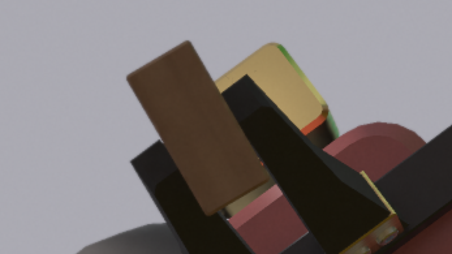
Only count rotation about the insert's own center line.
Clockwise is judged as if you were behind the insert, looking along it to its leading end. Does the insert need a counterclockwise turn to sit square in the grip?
no
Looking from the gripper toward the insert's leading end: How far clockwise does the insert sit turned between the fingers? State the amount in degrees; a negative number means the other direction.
-6.3
